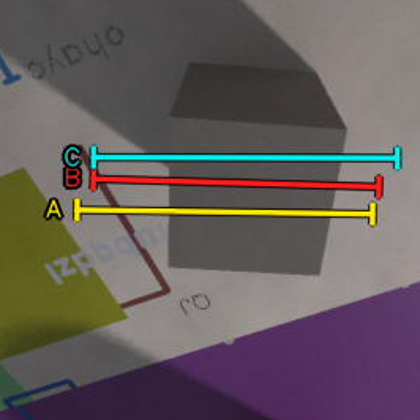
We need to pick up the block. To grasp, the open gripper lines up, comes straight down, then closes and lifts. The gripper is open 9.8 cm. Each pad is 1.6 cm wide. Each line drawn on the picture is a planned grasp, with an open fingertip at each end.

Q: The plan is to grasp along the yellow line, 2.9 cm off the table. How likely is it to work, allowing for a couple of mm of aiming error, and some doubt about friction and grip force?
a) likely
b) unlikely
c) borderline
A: a
